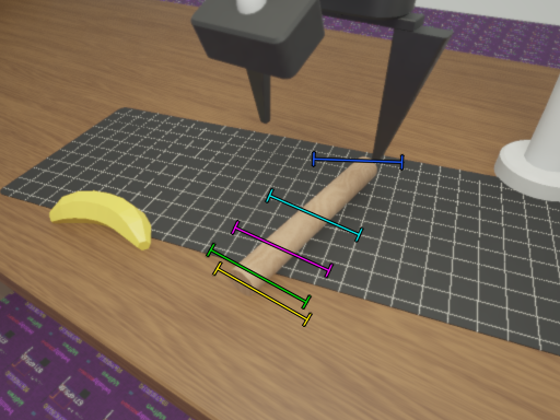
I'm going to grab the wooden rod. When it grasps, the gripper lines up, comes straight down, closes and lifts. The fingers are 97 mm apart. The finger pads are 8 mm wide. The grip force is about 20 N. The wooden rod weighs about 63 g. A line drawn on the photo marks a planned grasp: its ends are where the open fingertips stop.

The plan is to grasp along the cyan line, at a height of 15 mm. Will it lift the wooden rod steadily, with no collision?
Yes
